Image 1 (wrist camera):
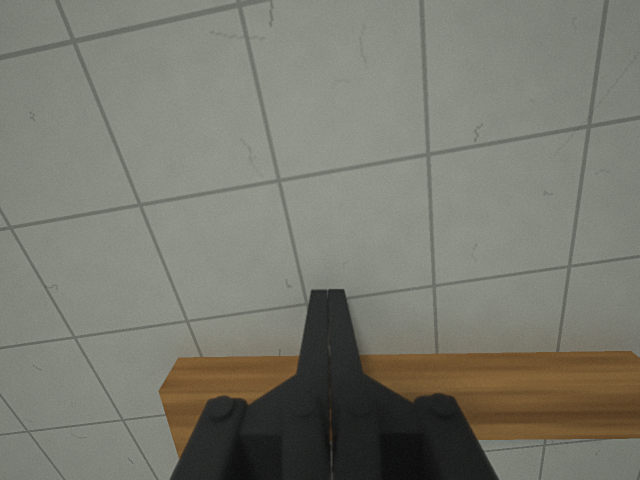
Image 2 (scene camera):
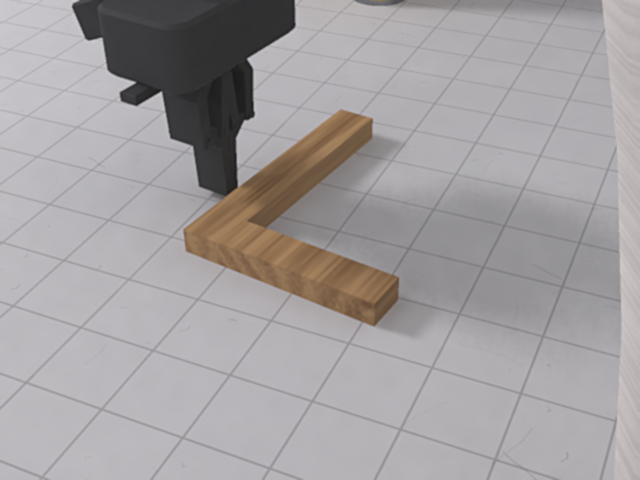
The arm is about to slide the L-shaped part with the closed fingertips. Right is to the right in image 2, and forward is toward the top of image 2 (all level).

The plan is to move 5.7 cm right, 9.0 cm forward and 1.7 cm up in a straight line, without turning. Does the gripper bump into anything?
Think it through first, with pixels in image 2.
Path of the gripper's tip: (218, 187) to (311, 95)
Height above the table: 0.5 cm to 2.2 cm
Nothing is in the way.
Answer: No.
